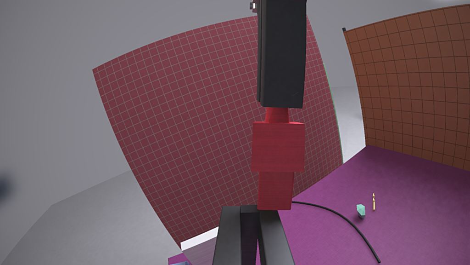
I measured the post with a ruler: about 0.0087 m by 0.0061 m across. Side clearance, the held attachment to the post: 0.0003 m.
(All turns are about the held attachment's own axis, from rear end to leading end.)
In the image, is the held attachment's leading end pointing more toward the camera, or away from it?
Away
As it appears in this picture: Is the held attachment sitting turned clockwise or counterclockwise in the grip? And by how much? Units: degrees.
Clockwise, 7°
